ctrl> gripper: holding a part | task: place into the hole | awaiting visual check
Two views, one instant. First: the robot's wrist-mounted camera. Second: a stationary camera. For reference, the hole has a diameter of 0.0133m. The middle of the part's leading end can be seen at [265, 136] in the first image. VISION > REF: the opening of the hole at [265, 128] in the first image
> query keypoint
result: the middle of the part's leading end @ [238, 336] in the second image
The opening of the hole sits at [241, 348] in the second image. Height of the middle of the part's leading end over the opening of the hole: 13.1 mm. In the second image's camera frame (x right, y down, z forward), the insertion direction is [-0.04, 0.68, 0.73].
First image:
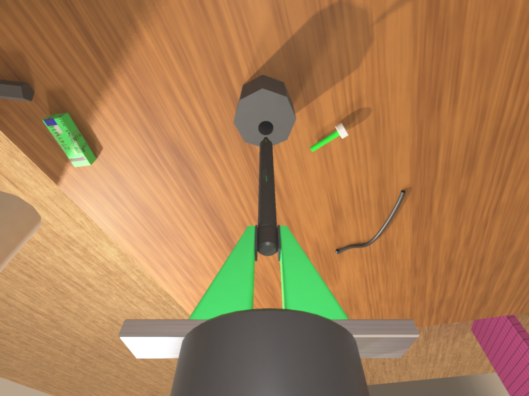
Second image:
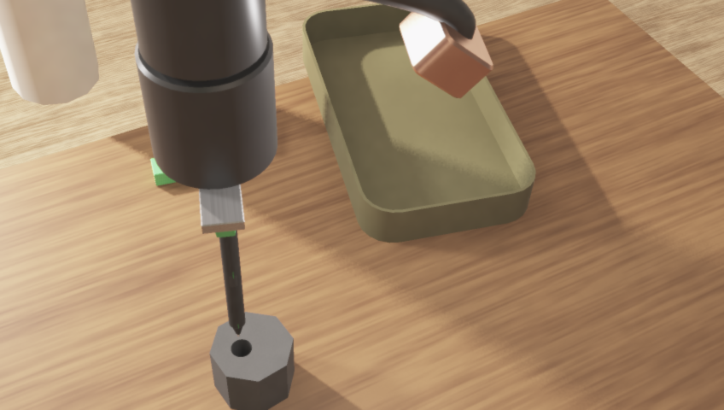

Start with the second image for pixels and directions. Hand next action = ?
It's lined up and straight, so push it straight in.
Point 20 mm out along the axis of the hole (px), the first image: [266, 139]
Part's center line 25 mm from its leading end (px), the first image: [266, 151]
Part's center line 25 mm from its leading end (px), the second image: [236, 312]
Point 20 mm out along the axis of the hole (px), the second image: [239, 329]
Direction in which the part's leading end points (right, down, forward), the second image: [-0.04, 0.68, 0.73]
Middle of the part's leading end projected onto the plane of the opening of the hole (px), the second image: [239, 348]
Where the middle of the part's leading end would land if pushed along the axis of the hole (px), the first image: [265, 129]
